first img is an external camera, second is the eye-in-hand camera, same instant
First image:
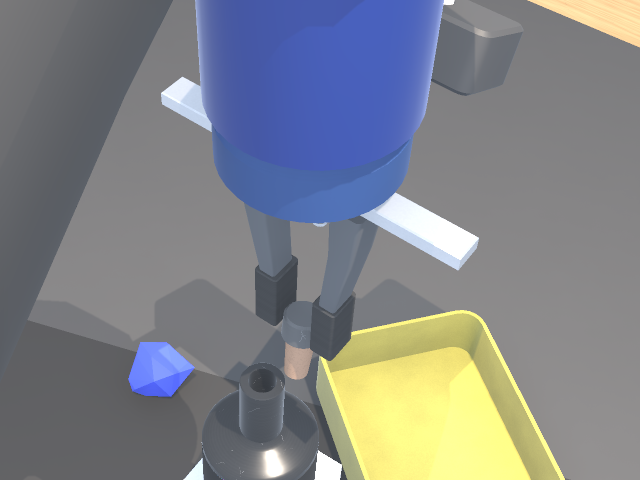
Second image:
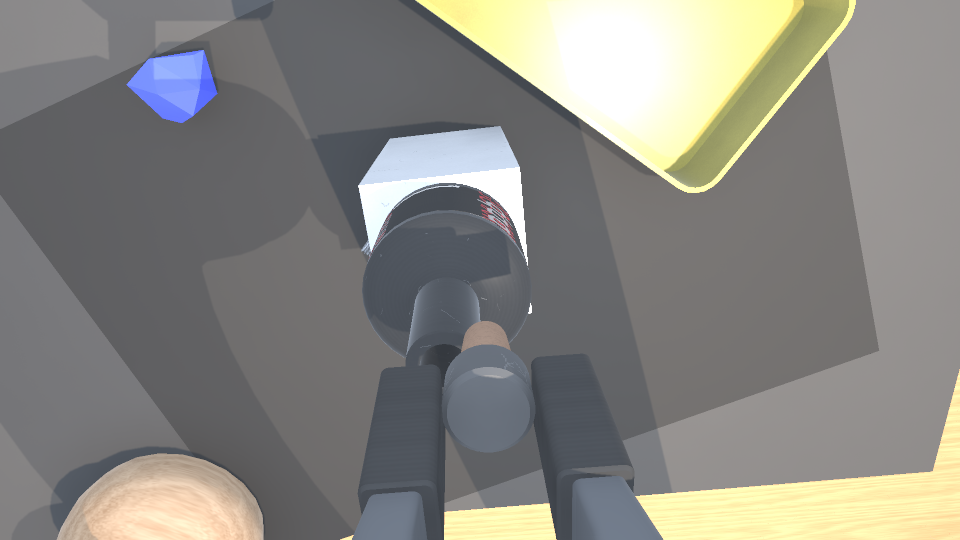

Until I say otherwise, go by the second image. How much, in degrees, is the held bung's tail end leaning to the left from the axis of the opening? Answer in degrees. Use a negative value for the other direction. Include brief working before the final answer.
Leading end at (485, 341)
30 mm back along its center line: (488, 404)
If it were straight, that would be at (492, 422)
The difference has a component of 4.4 px to the left
At about 5.66 px/mm, that's 4.4 / 5.66 = 0.8 mm
Its tail end leans asin(0.8 / 30) = 2° that way, so its leading end points to the right
Final answer: +2

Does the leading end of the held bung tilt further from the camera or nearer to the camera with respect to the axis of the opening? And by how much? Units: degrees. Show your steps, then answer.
If it were straight, the held bung would be seen about 29° from end-on
It's seen about 22° from end-on
Its tail end leans 29 - 22 = 7° nearer to the camera, so its leading end points further from the camera
Final answer: Further, 7 deg

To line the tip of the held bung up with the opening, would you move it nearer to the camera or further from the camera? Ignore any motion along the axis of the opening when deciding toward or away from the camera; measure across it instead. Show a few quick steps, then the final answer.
The second image: leading end at (485, 341), opening at (444, 365)
The first image: leading end at (296, 370), opening at (262, 380)
Let g be the gap along the axis, d the offset away from the second image's camera, and s the offset to the right in the second image
s ≈ 9.6 mm
In the second image it looks -5.7 mm out along the axis: 0.51 g + 0.86 d - 0.06 s = -5.7
In the first image it looks 4.6 mm out along the axis: 0.57 g - 0.63 d - 0.53 s = 4.6
Solving: g = 6.3 mm, d = -9.7 mm
Final answer: Further
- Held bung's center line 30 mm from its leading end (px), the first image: (303, 319)
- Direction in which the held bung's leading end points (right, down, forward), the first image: [-0.12, 0.75, 0.65]
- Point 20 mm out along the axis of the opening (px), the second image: (442, 415)
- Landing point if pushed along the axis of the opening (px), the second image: (484, 329)
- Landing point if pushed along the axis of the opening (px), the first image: (295, 378)

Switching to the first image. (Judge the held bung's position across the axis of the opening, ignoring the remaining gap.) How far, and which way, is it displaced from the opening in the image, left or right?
13.5 mm right

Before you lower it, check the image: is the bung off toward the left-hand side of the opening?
No

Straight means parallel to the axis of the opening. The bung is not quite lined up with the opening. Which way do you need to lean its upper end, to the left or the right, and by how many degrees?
To the left, 3°

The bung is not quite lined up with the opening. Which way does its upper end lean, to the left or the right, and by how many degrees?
To the right, 3°
